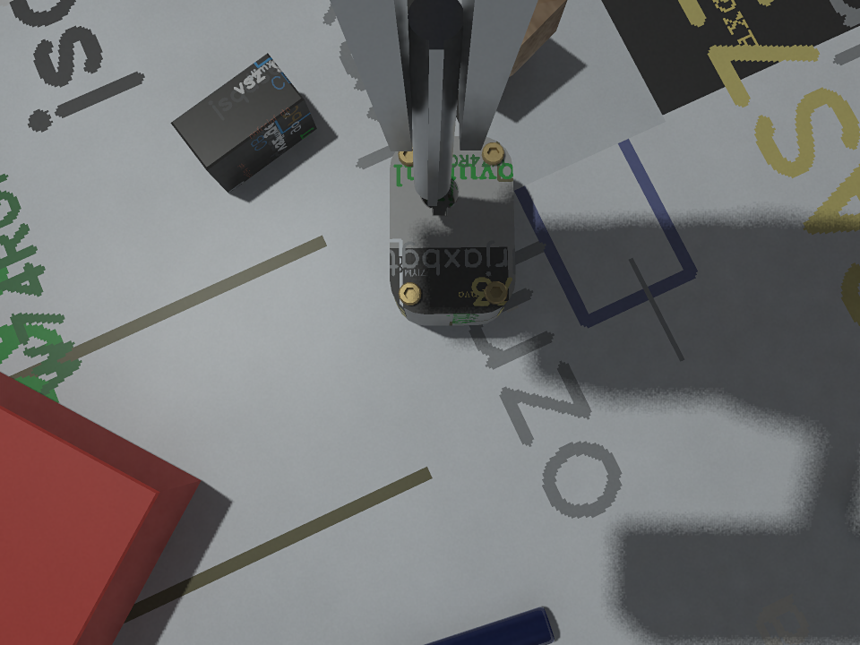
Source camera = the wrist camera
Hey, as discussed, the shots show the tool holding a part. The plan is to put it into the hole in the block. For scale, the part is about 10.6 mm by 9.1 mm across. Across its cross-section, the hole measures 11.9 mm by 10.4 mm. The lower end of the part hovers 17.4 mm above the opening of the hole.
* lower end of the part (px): (432, 183)
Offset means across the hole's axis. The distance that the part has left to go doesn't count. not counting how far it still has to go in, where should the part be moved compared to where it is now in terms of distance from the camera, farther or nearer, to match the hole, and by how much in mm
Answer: farther, 3.4 mm
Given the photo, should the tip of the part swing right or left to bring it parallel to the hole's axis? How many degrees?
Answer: right, 1.1 degrees
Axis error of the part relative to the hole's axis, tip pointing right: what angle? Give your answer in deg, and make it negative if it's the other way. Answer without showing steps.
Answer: -1.1
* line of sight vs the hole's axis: 17.9 degrees
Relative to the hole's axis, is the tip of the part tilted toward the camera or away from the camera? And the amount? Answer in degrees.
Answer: toward, 5.4 degrees
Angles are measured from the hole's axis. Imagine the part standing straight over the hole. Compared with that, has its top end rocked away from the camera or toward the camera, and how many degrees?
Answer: Away from the camera, 5.4 degrees.
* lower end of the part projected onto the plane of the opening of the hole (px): (432, 203)
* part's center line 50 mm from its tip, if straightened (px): (429, 93)
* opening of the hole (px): (439, 191)
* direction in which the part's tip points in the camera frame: [-0.01, 0.22, 0.98]
